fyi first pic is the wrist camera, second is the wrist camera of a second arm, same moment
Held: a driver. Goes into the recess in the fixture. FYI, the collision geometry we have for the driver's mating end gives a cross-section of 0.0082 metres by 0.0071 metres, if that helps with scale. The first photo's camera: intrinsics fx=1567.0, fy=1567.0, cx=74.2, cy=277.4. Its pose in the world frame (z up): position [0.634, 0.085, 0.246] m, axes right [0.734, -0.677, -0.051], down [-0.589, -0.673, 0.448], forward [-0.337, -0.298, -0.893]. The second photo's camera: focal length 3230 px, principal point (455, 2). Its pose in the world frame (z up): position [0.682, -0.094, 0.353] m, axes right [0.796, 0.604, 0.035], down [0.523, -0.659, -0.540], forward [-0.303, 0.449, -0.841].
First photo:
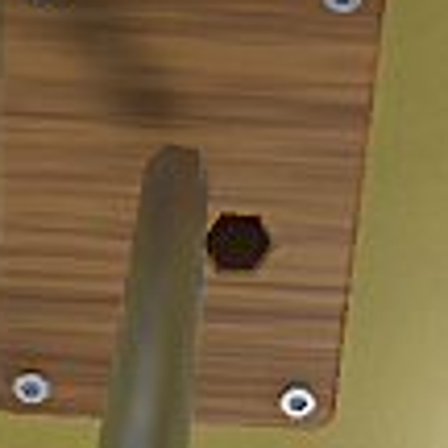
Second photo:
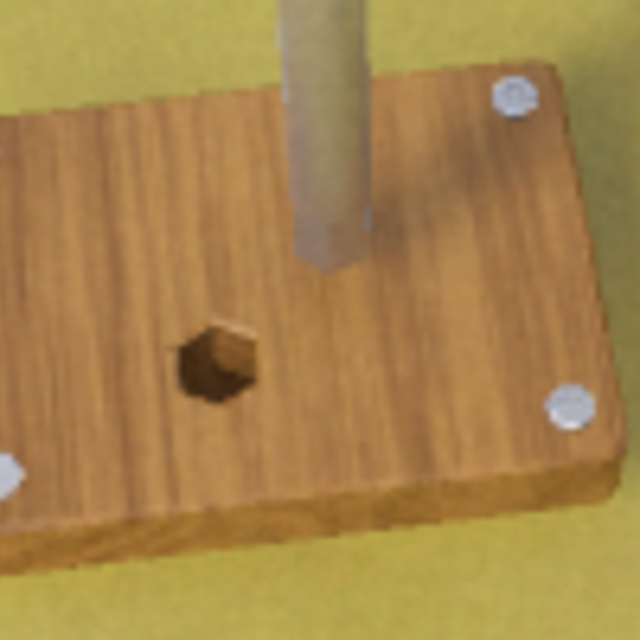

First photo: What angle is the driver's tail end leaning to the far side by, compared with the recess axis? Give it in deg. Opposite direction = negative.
1
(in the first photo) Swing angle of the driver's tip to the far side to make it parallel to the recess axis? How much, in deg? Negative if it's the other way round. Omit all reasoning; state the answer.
1
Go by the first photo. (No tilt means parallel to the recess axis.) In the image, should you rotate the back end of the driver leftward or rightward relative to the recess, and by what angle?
Rightward, 3°
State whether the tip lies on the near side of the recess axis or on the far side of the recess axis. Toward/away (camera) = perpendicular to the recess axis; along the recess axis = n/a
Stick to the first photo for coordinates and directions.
Near side
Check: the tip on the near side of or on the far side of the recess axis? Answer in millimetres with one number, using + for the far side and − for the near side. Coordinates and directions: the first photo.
-13
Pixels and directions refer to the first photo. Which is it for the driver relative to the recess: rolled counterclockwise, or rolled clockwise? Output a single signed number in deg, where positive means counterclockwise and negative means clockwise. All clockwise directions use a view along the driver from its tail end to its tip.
-9
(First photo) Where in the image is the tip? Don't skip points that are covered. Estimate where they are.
(177, 171)
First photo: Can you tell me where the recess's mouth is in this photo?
(236, 244)
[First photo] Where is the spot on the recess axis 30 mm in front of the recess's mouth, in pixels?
(247, 358)
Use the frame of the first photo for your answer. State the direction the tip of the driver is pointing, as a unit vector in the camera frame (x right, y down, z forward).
[0.11, -0.46, 0.88]
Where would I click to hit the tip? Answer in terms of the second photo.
(332, 242)
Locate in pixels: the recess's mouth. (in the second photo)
(218, 361)
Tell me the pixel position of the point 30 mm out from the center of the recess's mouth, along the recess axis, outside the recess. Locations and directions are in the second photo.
(209, 216)
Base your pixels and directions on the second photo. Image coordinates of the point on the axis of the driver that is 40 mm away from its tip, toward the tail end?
(323, 10)
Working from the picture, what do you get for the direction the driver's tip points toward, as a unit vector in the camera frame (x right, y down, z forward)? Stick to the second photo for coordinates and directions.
[-0.01, 0.58, 0.81]
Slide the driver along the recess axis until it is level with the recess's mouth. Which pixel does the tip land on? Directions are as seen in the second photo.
(331, 272)
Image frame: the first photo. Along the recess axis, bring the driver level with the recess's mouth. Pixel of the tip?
(177, 151)
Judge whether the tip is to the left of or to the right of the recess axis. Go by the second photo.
Right
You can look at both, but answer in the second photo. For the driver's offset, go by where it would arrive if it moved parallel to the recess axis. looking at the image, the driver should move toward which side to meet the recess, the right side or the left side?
the left side
